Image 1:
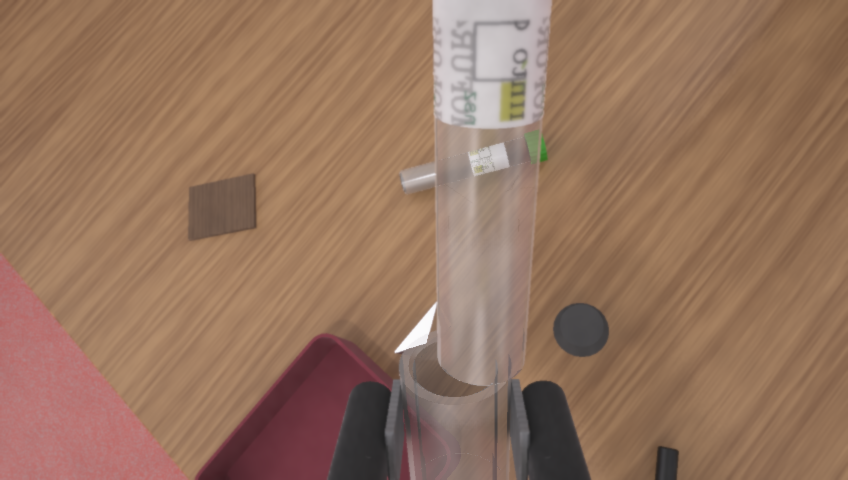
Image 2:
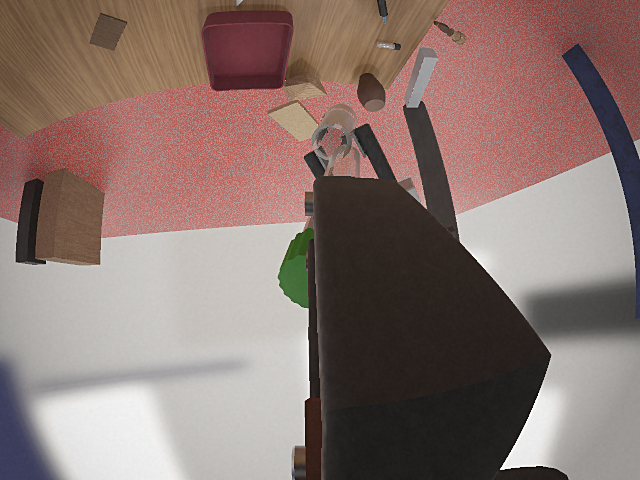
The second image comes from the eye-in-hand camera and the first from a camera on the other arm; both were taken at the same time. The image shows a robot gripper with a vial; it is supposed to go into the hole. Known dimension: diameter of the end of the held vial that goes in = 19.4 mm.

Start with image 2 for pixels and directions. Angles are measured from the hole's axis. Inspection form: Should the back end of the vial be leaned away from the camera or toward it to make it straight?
The back end should be leaned 3.4° away from the camera.
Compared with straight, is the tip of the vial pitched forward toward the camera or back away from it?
The tip is pitched back away from the camera.
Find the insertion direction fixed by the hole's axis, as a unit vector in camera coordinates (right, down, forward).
[0.16, -0.64, 0.75]
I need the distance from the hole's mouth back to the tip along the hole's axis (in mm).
11.4 mm
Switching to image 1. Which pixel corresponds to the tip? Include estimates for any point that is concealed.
(480, 359)
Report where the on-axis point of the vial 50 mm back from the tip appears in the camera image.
(487, 143)
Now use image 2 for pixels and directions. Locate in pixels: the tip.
(346, 158)
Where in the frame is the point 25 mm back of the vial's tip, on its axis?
(343, 171)
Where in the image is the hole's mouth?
(331, 142)
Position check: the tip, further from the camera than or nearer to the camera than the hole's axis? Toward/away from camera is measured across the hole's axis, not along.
Further
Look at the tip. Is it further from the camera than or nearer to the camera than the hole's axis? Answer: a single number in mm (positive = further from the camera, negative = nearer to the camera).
3.9
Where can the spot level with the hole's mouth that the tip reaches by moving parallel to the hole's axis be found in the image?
(347, 152)
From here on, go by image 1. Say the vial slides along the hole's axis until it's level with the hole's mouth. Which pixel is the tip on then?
(481, 396)
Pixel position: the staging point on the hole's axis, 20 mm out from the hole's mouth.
(452, 298)
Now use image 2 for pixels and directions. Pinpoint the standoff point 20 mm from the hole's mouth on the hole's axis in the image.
(327, 152)
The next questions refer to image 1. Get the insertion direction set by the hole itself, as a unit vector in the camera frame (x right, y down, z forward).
[0.06, 0.87, 0.49]
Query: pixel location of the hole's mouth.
(454, 363)
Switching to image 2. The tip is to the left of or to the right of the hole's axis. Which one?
Right
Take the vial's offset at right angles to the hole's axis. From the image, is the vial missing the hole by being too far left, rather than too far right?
No
